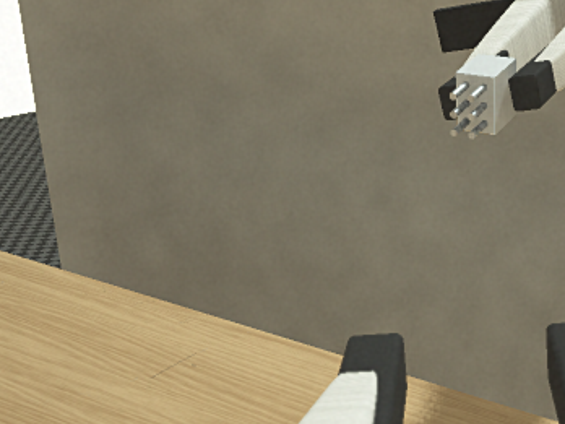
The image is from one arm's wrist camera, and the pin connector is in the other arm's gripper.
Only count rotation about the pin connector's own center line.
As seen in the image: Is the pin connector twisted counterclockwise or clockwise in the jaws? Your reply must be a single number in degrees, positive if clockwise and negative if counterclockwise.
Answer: 13.3
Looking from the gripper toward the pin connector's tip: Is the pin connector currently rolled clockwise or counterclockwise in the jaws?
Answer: counterclockwise
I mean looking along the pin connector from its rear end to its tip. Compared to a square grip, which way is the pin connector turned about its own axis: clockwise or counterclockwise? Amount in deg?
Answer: counterclockwise, 13.3°
